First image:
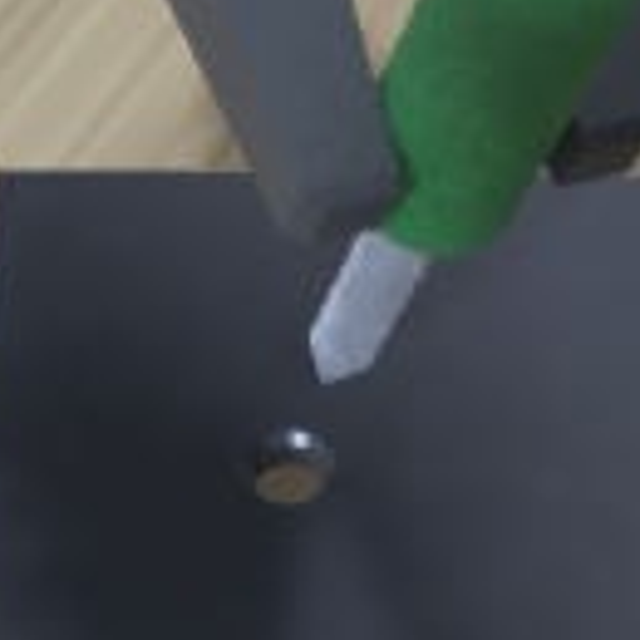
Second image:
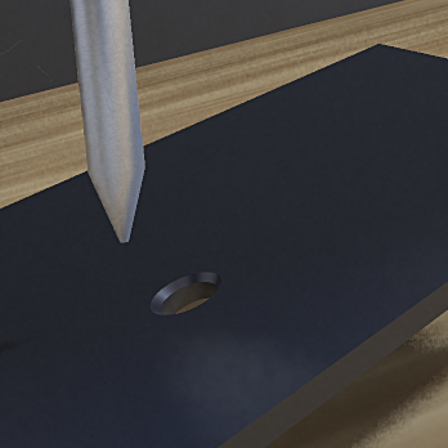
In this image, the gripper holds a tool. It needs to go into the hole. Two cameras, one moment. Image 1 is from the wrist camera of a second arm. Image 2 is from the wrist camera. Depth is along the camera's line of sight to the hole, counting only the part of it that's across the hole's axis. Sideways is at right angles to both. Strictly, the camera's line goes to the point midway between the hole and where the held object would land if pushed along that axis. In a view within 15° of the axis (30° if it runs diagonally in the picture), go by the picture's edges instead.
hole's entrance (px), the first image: [288, 467]
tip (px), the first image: [325, 378]
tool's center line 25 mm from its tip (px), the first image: [390, 256]
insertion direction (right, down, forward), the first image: [-0.03, 0.72, 0.69]
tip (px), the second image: [124, 242]
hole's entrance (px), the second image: [186, 292]
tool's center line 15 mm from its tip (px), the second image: [110, 103]
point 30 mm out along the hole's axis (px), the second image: [68, 44]
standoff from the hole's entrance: 7.7 mm
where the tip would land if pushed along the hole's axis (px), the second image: [152, 297]
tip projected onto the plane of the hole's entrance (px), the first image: [325, 442]
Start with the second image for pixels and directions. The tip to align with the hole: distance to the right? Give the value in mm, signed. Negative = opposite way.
3.2
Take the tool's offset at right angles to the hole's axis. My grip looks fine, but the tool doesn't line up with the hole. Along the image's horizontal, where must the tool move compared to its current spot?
To the right of it.
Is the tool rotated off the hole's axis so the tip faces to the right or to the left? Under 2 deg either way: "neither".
left
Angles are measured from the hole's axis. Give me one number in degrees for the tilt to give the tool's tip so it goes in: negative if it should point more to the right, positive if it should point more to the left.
-17°
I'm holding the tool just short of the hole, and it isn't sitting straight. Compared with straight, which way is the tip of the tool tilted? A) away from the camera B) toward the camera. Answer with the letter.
B
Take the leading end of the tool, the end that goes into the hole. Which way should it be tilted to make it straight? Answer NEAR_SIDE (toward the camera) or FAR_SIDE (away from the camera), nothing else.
FAR_SIDE
